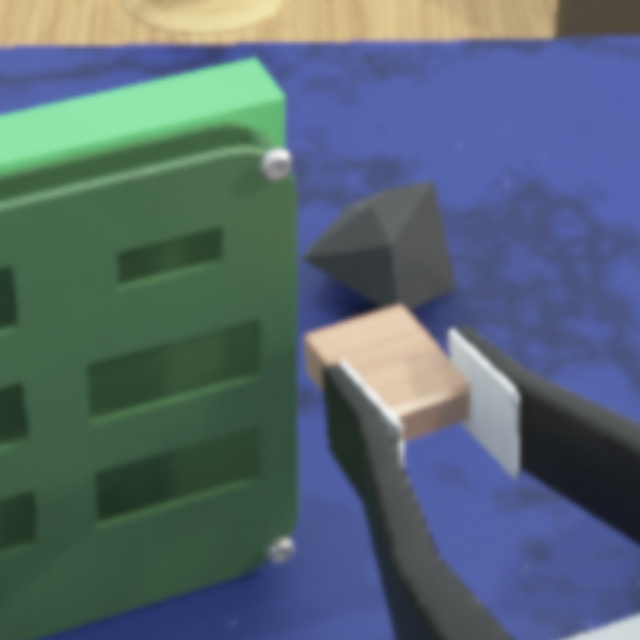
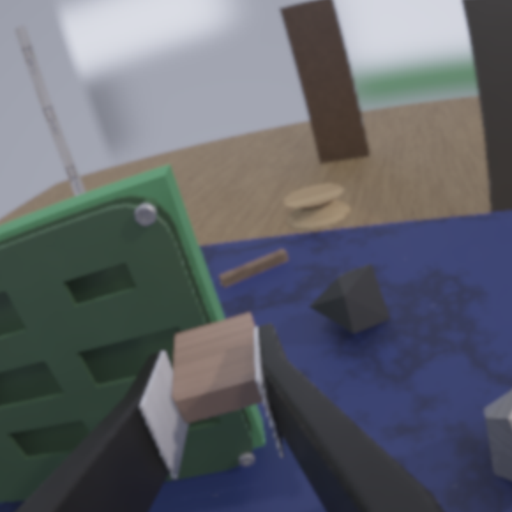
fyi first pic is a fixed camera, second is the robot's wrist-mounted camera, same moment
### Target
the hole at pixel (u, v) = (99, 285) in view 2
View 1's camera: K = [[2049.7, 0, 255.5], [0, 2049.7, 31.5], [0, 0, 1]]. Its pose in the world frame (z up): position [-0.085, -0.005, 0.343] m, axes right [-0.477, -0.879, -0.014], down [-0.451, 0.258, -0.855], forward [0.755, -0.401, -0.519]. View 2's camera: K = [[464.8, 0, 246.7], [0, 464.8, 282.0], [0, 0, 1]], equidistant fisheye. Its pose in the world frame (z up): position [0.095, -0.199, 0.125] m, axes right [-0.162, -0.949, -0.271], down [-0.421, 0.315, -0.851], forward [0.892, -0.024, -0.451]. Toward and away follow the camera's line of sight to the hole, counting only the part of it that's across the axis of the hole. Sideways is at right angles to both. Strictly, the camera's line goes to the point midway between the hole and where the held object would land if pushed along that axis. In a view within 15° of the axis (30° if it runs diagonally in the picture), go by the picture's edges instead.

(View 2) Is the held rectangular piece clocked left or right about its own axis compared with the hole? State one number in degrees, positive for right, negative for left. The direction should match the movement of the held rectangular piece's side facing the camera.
0.0
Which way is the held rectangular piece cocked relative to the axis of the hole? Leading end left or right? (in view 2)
Left
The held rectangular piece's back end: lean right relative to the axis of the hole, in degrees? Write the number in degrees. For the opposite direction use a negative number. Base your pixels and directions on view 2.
1.7
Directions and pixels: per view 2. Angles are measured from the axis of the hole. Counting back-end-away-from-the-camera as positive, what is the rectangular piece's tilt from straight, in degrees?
-3.2 degrees
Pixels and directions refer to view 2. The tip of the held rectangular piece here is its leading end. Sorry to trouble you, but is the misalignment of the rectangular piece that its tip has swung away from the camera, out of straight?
Yes
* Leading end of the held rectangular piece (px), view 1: (351, 335)
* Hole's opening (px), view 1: (171, 258)
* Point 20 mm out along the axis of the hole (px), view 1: (203, 312)
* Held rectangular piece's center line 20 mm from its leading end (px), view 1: (394, 386)
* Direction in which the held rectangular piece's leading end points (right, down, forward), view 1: [-0.42, -0.44, 0.79]
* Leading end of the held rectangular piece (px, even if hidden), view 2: (217, 335)
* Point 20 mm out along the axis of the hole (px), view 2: (84, 315)
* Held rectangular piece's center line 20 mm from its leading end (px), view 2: (220, 372)
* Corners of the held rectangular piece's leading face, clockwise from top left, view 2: (177, 333), (248, 312), (256, 336), (187, 356)
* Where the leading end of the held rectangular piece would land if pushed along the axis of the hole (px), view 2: (217, 308)
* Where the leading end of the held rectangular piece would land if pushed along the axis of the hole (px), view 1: (321, 292)
